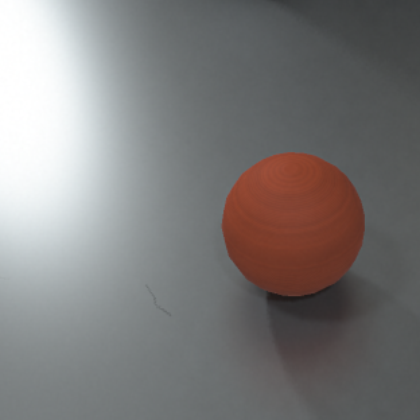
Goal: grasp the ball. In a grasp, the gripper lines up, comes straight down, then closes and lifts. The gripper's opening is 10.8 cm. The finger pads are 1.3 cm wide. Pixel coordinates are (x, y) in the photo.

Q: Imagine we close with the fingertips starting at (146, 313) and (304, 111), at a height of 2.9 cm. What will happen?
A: It slips out as the fingers close.
